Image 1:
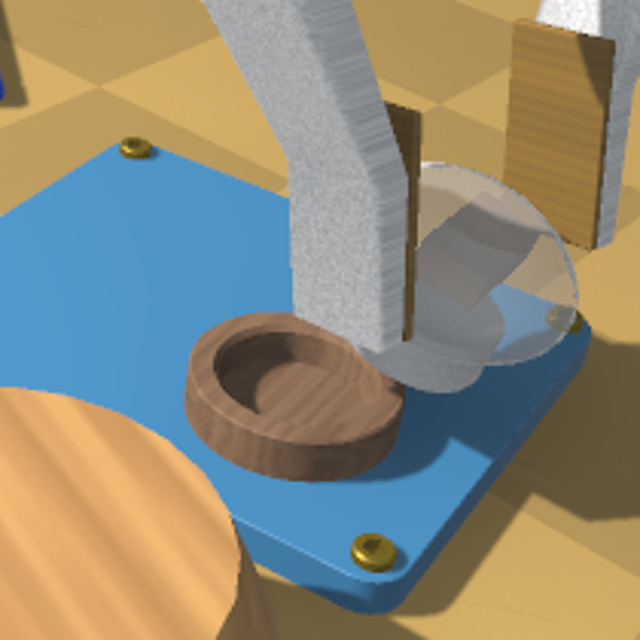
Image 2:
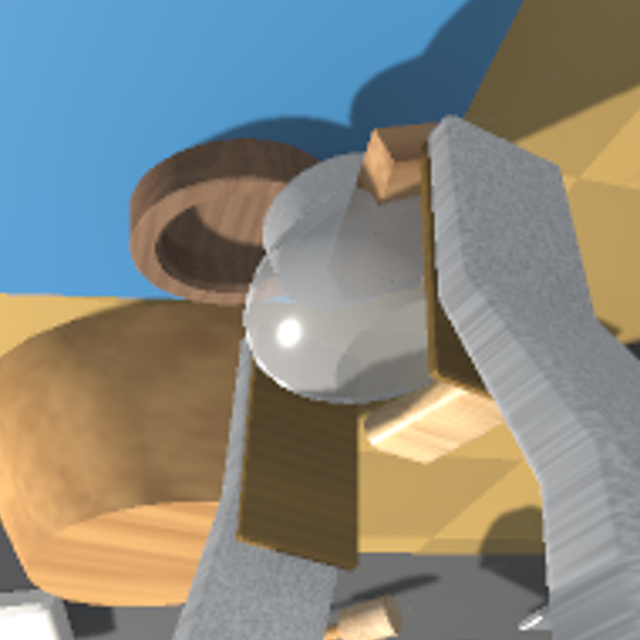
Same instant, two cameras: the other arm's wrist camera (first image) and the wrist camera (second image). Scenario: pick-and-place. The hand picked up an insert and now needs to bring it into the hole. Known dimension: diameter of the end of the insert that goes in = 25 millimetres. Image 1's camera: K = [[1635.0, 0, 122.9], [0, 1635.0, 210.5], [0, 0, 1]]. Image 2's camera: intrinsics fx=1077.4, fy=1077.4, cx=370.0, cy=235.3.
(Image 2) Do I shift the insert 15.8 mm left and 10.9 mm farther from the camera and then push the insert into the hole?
No. Swing the insert's tail end 15° left and 2° farther from the camera, pivoting on its leading end. Then make that move, and guide it straight in.
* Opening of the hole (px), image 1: x=297, y=372
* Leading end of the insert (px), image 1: x=407, y=343
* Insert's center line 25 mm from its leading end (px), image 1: x=475, y=223
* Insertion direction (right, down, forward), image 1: [-0.09, 0.85, 0.51]
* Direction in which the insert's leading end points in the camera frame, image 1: [-0.34, 0.79, 0.51]
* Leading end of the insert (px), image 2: x=335, y=209
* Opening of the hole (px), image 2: x=240, y=246
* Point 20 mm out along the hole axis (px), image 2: x=250, y=352
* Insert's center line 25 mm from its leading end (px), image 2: x=402, y=333
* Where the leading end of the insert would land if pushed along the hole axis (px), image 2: x=333, y=193
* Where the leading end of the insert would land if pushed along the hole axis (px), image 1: x=404, y=358
